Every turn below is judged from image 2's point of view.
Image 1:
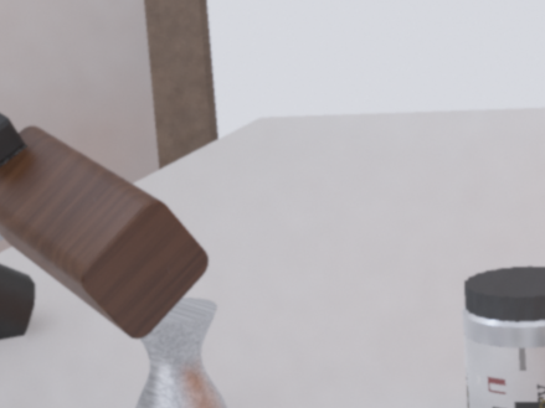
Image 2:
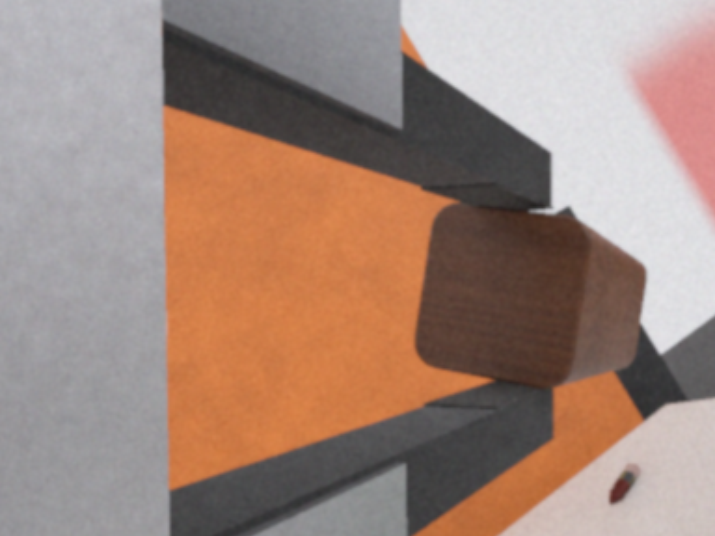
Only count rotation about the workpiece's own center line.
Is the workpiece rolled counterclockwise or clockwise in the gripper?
clockwise
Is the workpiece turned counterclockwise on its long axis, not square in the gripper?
no
